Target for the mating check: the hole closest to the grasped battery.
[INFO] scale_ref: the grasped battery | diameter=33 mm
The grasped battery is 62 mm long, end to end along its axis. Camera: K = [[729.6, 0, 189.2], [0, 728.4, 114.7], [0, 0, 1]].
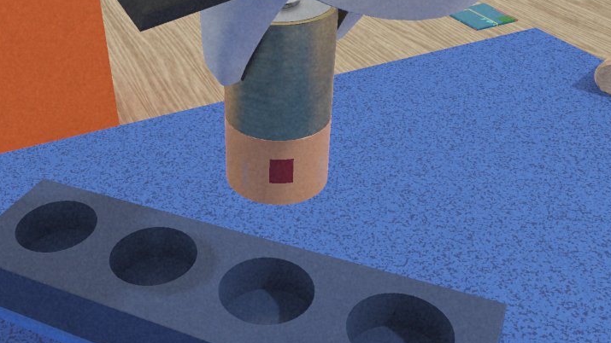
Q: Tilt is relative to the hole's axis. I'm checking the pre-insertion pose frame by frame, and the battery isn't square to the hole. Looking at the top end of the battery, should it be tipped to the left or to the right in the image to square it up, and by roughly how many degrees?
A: To the left, about 3°
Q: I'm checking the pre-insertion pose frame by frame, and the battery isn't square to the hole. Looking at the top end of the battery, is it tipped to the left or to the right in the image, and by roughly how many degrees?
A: To the right, about 3°
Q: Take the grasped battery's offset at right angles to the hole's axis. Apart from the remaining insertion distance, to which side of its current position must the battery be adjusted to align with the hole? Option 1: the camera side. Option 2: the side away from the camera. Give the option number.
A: 1
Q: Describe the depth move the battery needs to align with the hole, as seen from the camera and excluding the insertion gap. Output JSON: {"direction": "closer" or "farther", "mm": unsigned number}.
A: {"direction": "closer", "mm": 4}
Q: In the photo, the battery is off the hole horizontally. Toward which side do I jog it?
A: The left side
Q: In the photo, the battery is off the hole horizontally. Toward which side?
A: The right side
